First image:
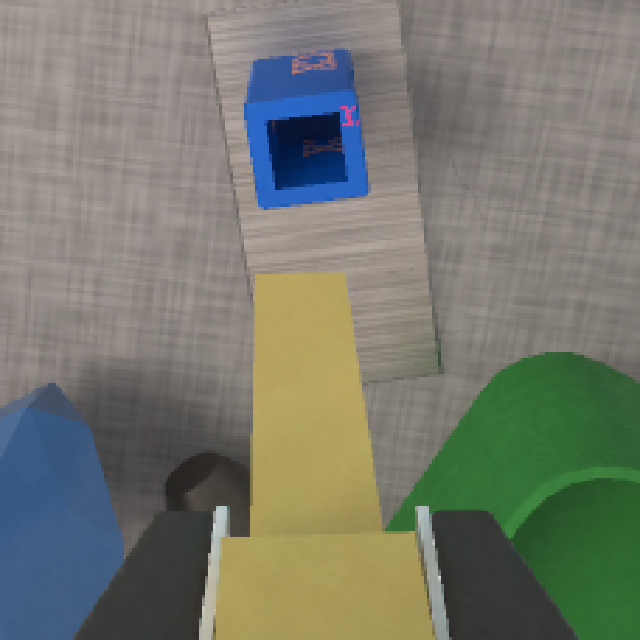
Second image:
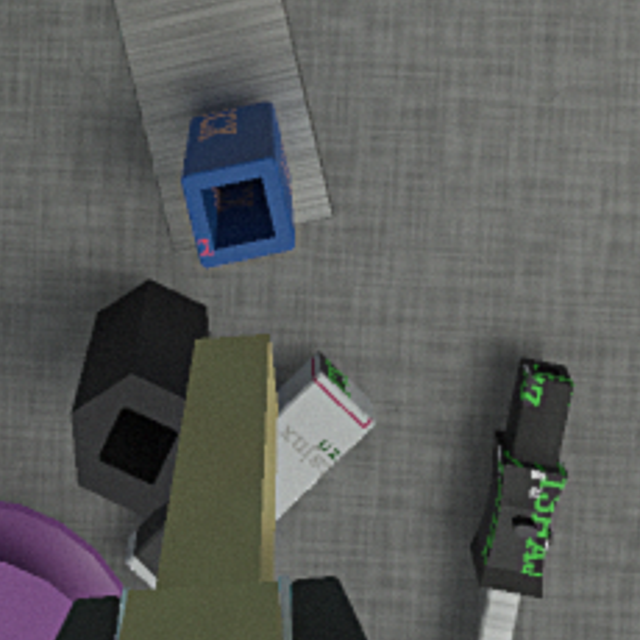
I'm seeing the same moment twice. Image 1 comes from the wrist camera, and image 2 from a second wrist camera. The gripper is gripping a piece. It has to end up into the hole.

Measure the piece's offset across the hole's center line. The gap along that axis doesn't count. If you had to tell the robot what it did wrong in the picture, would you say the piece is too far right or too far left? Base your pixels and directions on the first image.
I'd say it's too far left.

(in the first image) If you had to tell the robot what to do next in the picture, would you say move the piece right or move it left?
I'd say move it right.

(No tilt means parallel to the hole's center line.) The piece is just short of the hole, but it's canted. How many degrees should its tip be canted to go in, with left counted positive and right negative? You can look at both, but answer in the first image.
-2°

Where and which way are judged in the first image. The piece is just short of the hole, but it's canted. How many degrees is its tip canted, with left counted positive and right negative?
+2°

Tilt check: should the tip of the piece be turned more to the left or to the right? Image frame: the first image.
right

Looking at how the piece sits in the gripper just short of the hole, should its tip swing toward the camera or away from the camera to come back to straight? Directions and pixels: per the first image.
Its tip should swing 2° away from the camera.

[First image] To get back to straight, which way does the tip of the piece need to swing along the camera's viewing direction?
Away from the camera

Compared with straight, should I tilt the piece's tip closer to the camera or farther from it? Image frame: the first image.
Farther from the camera.

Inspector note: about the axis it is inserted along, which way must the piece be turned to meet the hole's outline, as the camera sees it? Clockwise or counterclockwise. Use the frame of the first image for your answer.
counterclockwise

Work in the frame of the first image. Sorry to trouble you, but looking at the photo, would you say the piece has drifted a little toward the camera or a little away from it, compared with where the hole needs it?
away

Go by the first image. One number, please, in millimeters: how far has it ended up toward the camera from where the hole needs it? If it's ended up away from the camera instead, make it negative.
-2.5 mm
